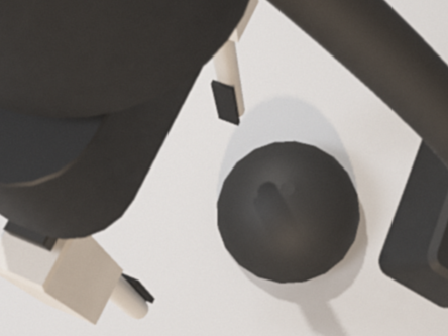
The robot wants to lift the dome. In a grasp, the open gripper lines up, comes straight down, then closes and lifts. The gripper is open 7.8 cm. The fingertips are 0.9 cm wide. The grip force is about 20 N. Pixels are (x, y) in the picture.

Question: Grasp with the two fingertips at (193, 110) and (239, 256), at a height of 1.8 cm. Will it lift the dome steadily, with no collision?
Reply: No
